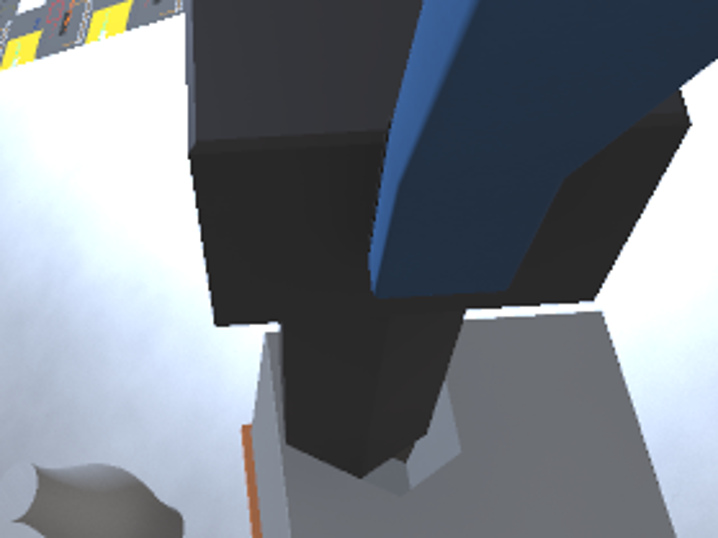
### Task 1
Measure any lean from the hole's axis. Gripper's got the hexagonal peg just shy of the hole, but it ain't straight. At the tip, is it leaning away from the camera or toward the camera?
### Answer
Away
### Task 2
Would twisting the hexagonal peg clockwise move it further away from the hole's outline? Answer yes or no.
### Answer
Yes
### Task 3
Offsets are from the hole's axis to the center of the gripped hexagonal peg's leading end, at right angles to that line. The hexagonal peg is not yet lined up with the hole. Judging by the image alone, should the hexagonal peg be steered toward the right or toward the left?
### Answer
Toward the right
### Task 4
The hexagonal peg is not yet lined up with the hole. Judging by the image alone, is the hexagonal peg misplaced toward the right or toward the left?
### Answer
Toward the left
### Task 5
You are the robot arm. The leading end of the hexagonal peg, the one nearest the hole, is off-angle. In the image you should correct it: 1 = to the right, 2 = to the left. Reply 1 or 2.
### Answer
2
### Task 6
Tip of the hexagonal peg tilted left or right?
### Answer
Right
